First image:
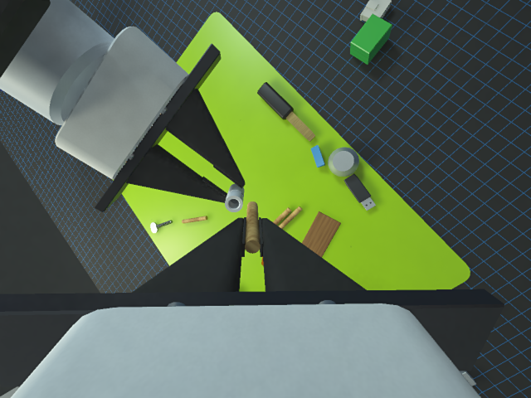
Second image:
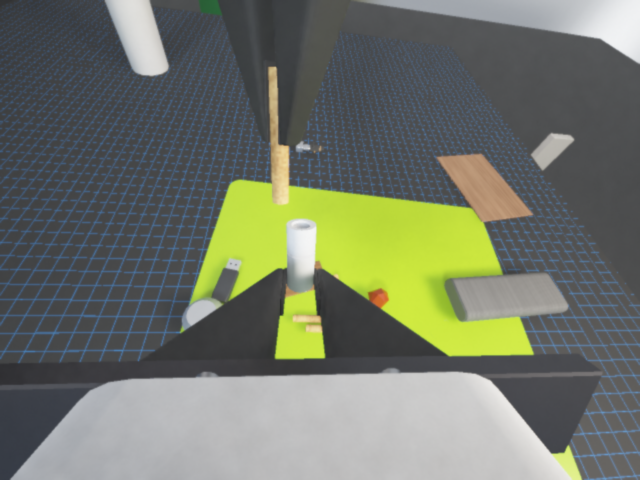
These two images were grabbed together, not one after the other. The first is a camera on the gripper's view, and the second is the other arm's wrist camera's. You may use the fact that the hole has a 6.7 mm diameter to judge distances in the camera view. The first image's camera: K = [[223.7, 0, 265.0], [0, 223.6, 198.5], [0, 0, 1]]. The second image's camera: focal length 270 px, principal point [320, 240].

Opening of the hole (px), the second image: [301, 224]
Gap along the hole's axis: 6.2 mm
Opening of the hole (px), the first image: [233, 204]
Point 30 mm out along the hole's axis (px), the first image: [229, 225]
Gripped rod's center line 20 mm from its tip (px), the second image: [279, 150]

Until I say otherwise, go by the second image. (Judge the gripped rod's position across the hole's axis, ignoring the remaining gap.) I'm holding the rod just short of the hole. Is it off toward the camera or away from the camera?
It's off away from the camera.

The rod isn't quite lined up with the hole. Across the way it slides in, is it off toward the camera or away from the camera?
away
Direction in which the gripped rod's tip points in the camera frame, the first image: [-0.05, -0.34, 0.94]
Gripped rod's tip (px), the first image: [252, 206]
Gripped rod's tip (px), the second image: [280, 201]
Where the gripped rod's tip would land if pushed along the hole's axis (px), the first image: [252, 202]
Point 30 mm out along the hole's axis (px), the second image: [303, 143]

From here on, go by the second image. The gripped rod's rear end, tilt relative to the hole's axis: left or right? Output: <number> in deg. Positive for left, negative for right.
0
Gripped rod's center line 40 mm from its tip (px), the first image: [252, 239]
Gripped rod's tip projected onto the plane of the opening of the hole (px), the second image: [280, 216]

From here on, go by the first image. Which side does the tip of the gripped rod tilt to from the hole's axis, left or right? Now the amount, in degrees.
0°

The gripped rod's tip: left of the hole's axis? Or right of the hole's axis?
Right

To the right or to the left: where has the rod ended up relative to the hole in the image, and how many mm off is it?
To the right, 11.7 mm
